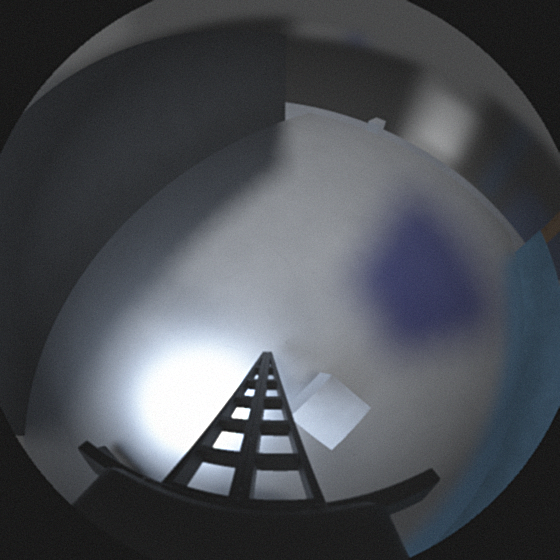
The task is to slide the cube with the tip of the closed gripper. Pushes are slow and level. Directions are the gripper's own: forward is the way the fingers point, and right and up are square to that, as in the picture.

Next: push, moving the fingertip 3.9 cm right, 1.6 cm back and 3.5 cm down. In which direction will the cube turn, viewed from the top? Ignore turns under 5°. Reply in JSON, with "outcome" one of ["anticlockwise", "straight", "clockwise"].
{"outcome": "straight"}
